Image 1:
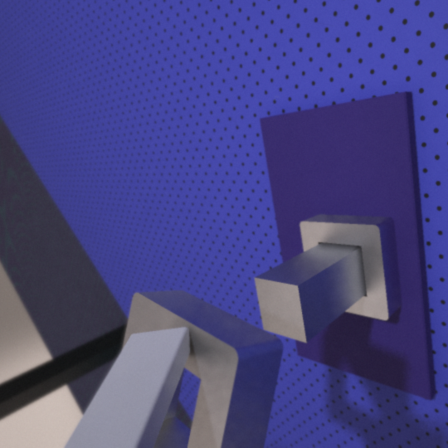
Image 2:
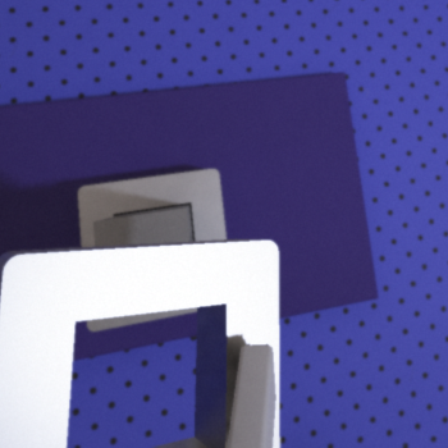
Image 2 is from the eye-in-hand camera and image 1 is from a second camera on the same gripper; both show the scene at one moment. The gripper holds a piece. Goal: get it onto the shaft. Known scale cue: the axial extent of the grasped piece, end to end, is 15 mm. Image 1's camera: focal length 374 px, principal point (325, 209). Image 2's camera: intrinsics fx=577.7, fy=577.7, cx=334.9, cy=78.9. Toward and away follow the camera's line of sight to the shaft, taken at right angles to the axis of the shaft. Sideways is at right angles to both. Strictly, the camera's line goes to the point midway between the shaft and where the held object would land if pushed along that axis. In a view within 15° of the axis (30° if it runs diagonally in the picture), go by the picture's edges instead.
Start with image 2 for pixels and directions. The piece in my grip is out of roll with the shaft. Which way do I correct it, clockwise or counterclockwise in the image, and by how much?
Counterclockwise, by 8°.
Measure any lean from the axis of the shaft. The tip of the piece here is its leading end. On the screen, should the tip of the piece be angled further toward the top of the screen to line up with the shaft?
Yes
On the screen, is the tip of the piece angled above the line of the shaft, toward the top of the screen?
No
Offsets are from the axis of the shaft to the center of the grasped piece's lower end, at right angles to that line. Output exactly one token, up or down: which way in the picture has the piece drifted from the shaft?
down
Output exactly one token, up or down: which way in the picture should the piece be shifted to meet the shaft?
up
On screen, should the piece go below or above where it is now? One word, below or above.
above
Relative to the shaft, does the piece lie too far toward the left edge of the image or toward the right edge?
It lies too far toward the right edge.
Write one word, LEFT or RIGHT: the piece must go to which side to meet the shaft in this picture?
LEFT
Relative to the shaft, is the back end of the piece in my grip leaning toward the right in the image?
Yes
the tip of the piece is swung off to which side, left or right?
left
